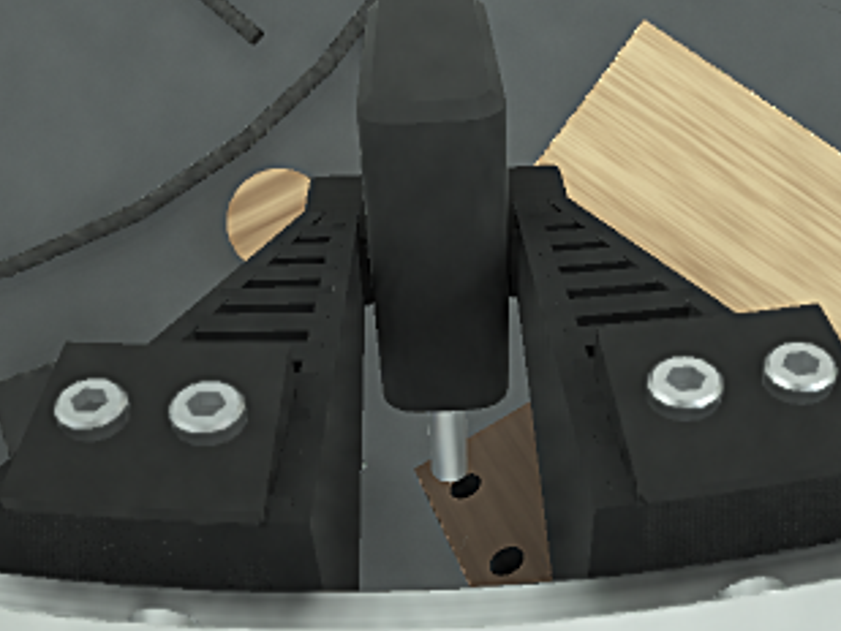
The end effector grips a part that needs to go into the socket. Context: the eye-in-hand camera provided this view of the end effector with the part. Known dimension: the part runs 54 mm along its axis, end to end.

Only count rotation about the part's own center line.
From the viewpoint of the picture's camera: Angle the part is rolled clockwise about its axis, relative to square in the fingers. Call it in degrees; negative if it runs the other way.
0.0
